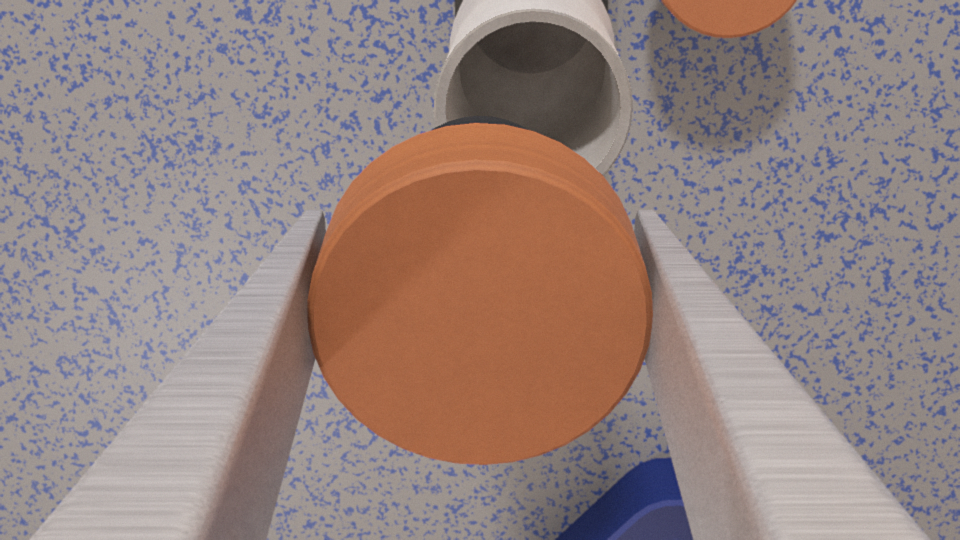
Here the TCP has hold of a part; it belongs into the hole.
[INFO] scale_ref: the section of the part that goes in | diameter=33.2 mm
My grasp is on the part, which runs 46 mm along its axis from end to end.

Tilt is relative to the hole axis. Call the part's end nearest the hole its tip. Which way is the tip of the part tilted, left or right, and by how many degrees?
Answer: Left, 2 degrees
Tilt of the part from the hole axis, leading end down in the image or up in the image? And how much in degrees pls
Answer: 5° up
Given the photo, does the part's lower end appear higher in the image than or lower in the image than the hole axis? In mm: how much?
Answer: 10 mm lower
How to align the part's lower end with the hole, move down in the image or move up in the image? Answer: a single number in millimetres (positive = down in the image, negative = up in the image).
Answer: -10
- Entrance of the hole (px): (532, 110)
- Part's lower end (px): (480, 197)
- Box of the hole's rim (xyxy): [445, 22, 620, 194]
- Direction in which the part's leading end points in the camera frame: [0.00, -0.43, 0.90]
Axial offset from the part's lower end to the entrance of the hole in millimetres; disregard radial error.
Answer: Can't tell exactly when looking along the axis: roughly 11 to 33 mm. A side view would help.
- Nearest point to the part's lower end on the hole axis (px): (533, 144)
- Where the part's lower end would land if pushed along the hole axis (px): (485, 158)
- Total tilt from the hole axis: 6°
